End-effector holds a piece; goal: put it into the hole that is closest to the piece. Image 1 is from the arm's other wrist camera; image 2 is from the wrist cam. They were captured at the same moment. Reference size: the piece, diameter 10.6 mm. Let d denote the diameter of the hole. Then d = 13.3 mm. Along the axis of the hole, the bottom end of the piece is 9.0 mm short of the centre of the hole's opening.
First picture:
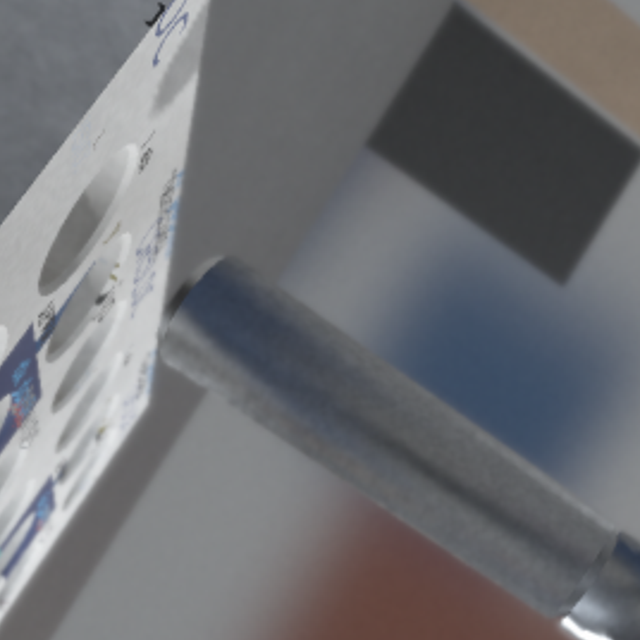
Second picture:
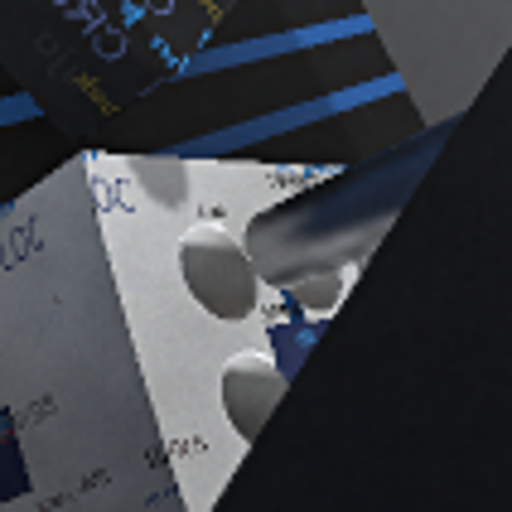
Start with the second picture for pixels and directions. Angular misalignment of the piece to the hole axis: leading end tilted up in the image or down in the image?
Up
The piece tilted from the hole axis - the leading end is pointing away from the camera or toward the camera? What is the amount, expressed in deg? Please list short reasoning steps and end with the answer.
If it were straight, the piece would be seen about 51° from end-on
It's seen about 43° from end-on
Its tail end leans 51 - 43 = 8° toward the camera, so its leading end points away from the camera
Answer: 8° away
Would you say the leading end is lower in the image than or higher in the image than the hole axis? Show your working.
Leading end at [271, 252], hole at [220, 270]
Gap along the axis ≈ 9.0 mm
Pushed straight in, it lands at [226, 277]
Its miss has a component of 8.5 px down in the image
Scale that way ≈ 7.52 px/mm
Offset = 8.5 / 7.52 = 1.1 mm
Answer: Lower
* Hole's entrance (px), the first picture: [89, 220]
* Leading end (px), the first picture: [188, 300]
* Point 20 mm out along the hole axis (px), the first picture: [315, 365]
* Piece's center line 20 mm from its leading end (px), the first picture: [395, 442]
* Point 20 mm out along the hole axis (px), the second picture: [324, 213]
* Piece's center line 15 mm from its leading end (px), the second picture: [347, 217]
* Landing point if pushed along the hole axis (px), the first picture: [82, 233]
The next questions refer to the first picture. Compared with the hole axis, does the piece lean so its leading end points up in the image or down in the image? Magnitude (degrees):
2° up
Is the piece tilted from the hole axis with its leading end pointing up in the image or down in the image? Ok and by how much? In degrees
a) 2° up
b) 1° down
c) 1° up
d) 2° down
a
